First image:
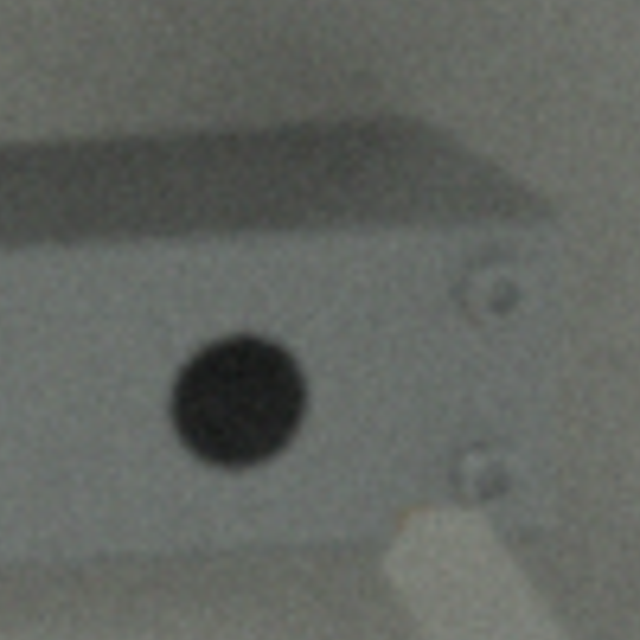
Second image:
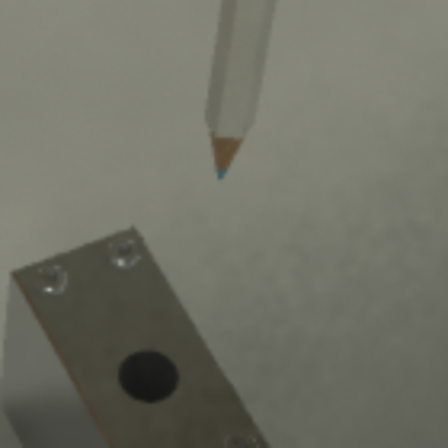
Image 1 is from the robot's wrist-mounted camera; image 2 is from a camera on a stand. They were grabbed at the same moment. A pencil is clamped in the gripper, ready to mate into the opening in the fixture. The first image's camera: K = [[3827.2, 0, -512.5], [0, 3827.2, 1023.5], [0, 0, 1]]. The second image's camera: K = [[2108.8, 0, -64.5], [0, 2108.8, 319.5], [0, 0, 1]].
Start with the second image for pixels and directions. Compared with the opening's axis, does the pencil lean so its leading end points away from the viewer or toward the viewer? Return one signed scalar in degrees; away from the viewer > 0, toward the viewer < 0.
-3

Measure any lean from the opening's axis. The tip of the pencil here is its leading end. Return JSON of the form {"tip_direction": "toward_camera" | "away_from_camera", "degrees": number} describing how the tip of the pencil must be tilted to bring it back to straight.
{"tip_direction": "away_from_camera", "degrees": 3}

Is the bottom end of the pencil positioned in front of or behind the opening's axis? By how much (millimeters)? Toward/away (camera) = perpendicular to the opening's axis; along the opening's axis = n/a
behind, 3.3 mm

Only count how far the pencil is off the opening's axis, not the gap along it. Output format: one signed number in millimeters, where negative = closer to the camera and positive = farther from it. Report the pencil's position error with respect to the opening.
3.3
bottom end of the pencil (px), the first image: (408, 508)
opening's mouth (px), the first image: (238, 402)
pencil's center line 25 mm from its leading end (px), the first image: (477, 616)
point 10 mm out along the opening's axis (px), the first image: (263, 432)
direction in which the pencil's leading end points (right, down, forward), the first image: [0.06, -0.37, 0.93]
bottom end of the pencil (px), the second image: (220, 178)
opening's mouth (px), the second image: (148, 376)
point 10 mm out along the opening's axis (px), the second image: (154, 346)
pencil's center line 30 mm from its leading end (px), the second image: (242, 41)
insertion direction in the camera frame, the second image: [-0.02, 0.54, 0.84]
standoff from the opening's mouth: 55.4 mm
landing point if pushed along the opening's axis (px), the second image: (178, 366)
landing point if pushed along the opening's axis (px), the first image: (243, 328)

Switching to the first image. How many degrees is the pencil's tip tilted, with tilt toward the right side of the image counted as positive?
4°

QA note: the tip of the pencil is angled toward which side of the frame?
Right
